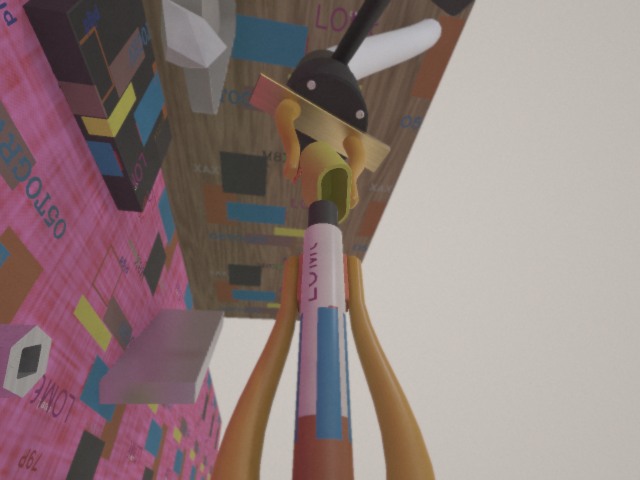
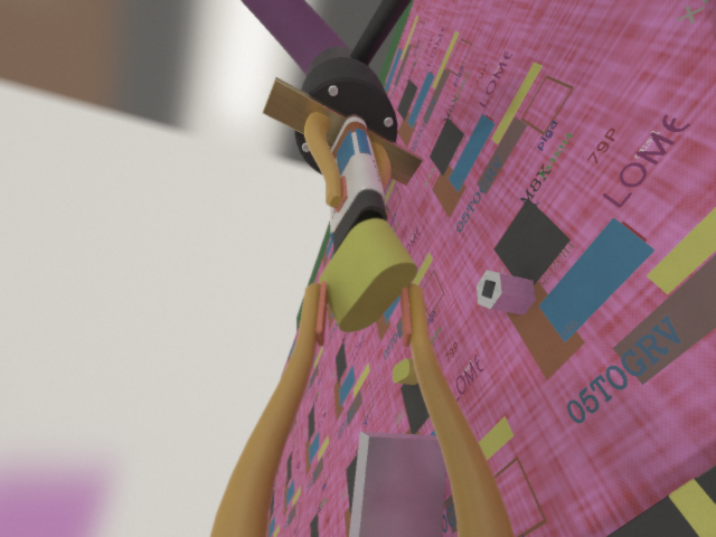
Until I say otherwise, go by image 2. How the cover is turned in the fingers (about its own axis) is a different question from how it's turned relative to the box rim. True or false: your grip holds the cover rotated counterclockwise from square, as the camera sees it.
False
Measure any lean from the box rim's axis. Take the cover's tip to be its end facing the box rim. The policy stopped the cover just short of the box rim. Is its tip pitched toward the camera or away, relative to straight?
Its tip is pitched toward the camera.
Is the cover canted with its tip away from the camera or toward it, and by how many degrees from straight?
Tip toward the camera, 16°
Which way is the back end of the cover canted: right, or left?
It's canted right.
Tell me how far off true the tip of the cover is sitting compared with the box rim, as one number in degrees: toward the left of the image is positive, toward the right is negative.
18°
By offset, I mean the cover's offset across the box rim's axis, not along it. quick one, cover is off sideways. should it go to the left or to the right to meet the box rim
to the right
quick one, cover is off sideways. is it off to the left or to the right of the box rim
to the left
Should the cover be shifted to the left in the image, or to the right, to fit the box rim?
It should be shifted to the right.
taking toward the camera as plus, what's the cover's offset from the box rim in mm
+3.8 mm
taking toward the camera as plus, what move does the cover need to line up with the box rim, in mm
-3.8 mm
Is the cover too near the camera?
Yes
